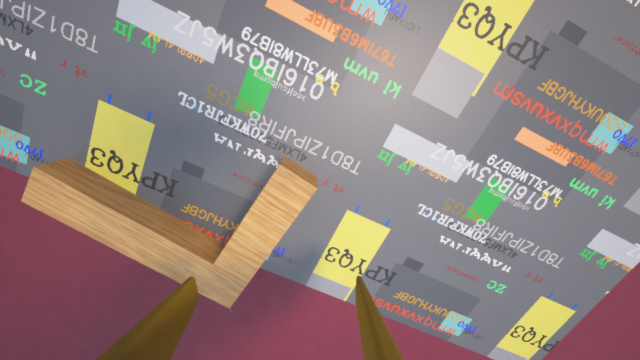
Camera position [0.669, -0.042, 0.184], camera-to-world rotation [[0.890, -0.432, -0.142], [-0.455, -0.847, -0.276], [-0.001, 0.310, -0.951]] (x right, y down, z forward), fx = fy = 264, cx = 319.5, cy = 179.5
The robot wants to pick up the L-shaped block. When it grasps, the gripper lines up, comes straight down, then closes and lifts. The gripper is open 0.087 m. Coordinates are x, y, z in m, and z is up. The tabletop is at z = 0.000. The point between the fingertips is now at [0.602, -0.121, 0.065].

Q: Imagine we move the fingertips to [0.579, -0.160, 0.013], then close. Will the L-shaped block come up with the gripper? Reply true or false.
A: false

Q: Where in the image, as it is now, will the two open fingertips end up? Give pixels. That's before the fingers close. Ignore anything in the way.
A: [231, 289] and [341, 288]
